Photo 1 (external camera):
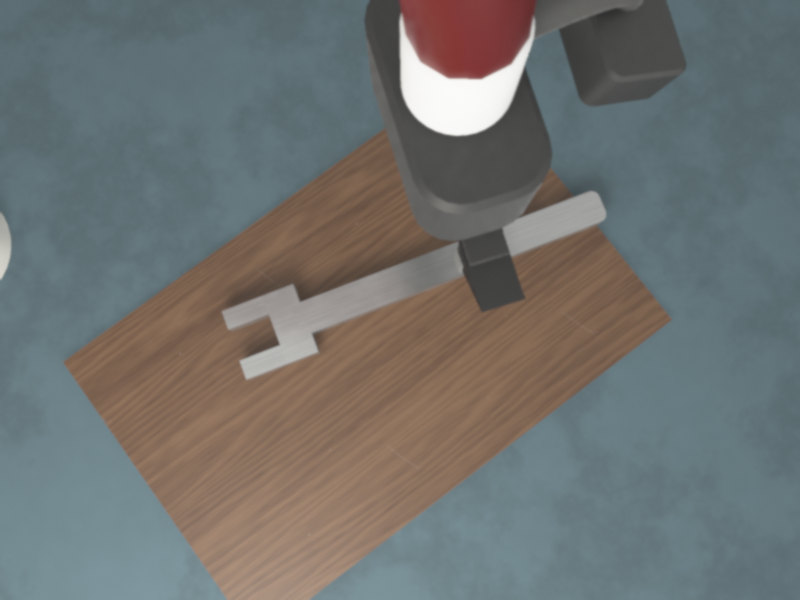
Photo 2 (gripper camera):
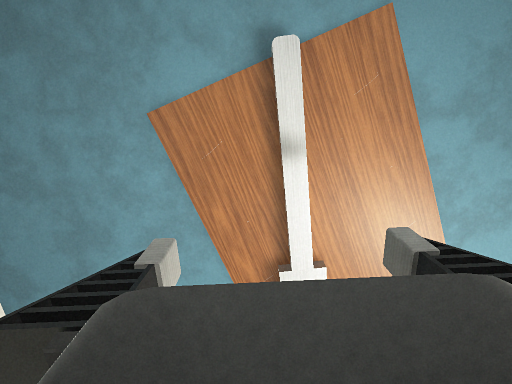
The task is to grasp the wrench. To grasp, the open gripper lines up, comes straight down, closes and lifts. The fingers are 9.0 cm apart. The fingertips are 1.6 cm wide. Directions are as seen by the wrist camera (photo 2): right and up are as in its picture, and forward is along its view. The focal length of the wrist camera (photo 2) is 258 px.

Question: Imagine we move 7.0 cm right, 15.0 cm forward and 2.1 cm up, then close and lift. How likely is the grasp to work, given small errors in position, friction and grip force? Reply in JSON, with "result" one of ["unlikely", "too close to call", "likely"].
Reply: {"result": "unlikely"}

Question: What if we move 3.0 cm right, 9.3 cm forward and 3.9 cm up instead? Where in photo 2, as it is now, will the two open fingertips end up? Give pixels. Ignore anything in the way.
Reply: (250, 178) and (363, 173)

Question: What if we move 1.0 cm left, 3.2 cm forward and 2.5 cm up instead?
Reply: (178, 197) and (337, 190)
